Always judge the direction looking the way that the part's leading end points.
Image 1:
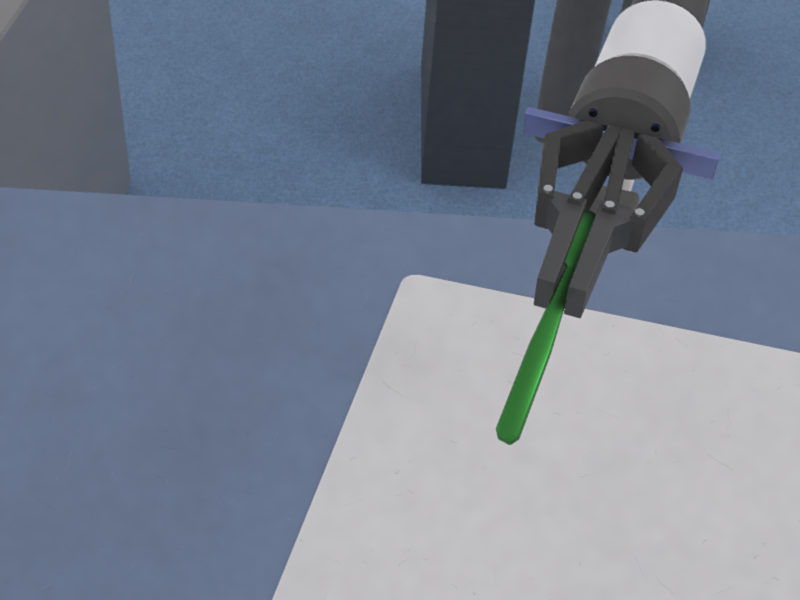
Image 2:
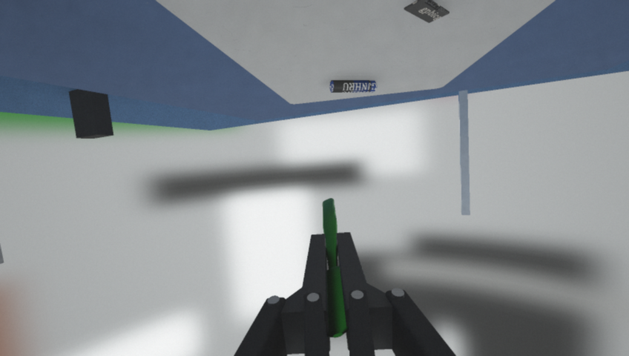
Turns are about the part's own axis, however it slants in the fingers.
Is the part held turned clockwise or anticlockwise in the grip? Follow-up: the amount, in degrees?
Anticlockwise, 19°
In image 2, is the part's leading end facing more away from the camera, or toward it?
Away
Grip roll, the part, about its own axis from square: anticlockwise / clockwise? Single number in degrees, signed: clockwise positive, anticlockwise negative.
-19
